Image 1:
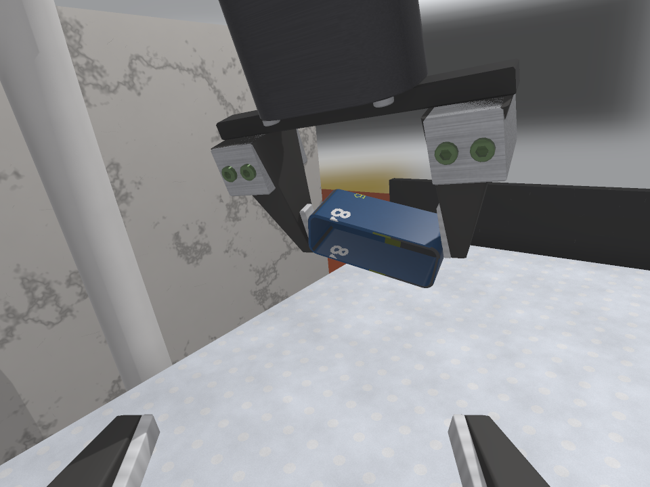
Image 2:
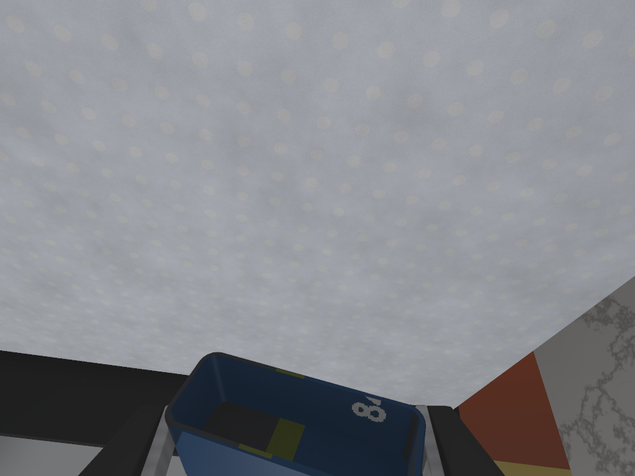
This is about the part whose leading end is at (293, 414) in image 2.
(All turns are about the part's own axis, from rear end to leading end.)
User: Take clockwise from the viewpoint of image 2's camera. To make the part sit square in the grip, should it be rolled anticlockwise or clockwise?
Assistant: Anticlockwise

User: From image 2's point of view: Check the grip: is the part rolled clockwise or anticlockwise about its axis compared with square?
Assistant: Clockwise

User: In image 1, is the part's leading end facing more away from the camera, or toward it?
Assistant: Toward

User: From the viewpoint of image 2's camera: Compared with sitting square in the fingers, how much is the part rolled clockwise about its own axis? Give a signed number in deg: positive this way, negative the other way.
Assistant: 18
